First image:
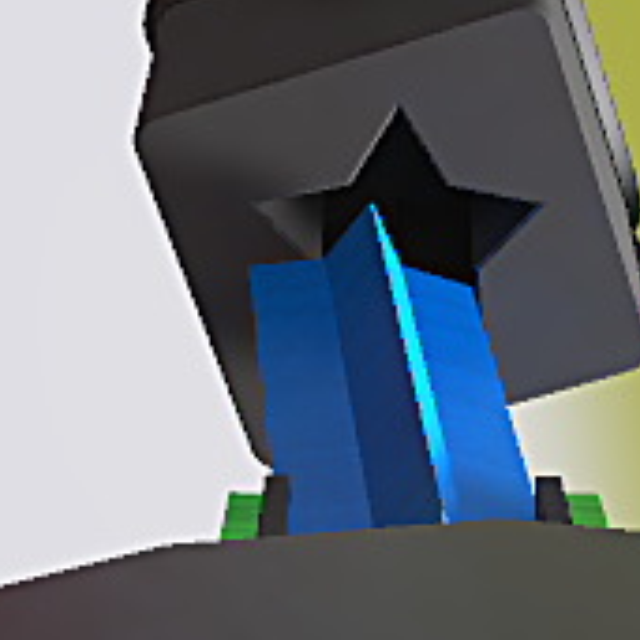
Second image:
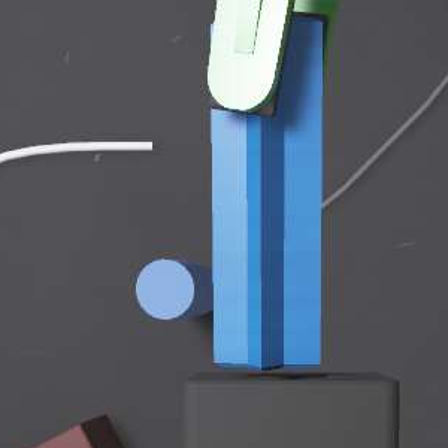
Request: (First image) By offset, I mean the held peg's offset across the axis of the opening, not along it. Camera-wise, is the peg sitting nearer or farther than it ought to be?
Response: farther

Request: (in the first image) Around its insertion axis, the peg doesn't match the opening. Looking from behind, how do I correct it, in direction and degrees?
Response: Counter-clockwise by 7.7°

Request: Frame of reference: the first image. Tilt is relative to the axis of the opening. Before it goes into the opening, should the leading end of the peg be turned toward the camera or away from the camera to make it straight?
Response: toward

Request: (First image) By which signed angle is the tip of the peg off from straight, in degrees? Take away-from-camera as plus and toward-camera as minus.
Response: +1.6°

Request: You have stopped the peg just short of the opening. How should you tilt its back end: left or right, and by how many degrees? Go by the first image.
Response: Left, 5.0°

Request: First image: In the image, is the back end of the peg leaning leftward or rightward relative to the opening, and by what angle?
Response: Rightward, 5.0°

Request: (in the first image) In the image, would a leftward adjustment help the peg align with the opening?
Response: No
